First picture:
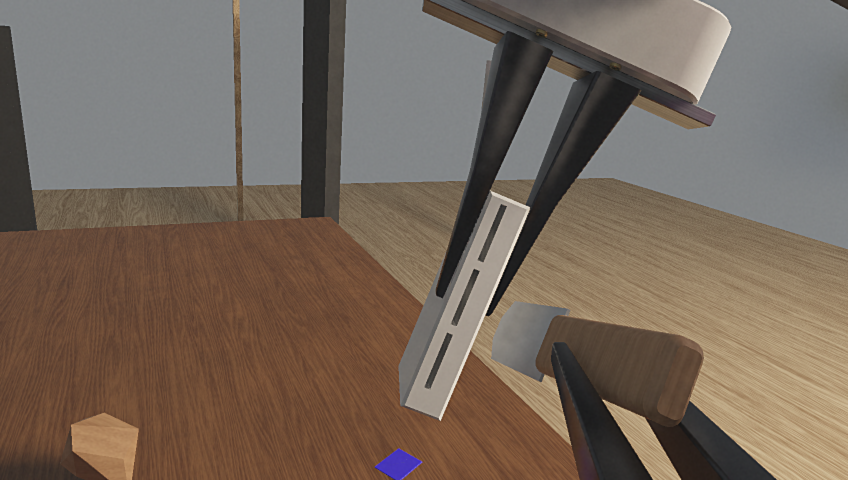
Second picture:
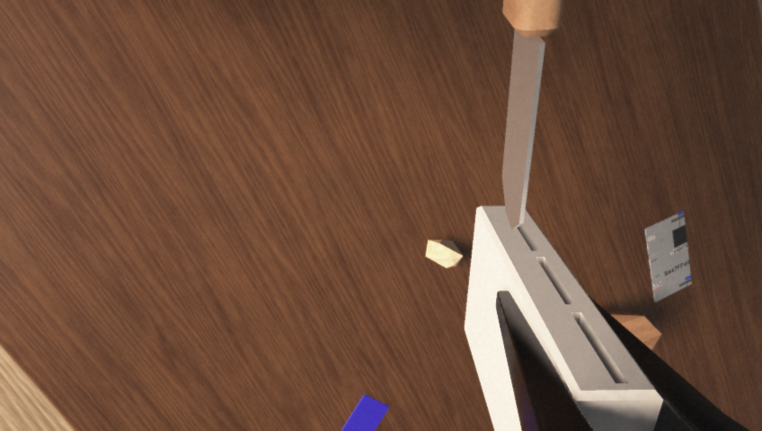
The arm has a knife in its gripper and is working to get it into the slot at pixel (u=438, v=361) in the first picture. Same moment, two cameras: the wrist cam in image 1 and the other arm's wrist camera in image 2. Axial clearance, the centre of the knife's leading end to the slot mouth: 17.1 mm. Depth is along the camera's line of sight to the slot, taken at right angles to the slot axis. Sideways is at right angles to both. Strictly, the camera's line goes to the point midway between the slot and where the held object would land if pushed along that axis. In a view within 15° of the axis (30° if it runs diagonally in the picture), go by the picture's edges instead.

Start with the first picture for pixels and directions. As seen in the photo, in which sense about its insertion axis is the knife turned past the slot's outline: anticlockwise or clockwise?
clockwise
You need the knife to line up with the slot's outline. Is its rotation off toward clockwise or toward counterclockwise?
It's off toward clockwise.
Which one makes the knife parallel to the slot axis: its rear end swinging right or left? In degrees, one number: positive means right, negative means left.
-11
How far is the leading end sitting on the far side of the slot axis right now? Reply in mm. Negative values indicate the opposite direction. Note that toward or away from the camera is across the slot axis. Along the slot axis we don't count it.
-6
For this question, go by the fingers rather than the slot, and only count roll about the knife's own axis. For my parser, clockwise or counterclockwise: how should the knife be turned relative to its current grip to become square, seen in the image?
counterclockwise
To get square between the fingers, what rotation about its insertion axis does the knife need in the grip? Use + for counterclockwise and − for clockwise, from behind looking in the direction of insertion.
24°
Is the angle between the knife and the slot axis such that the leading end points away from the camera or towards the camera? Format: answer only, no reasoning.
Away
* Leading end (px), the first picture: (497, 328)
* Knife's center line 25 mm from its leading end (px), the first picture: (519, 334)
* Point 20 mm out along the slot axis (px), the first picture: (442, 375)
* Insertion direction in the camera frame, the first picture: [-0.06, -0.08, 0.99]
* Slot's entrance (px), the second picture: (524, 233)
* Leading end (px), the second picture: (509, 220)
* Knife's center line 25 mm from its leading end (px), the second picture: (517, 144)
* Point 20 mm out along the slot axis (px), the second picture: (532, 180)
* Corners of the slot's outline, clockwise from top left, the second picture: (510, 217), (517, 217), (540, 251), (531, 251)
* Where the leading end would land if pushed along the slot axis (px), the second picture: (502, 270)
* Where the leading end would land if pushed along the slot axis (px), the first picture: (490, 319)
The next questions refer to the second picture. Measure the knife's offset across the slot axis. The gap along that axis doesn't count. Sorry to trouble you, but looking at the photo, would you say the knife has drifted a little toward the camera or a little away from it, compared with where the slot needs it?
toward
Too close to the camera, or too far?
Too close.
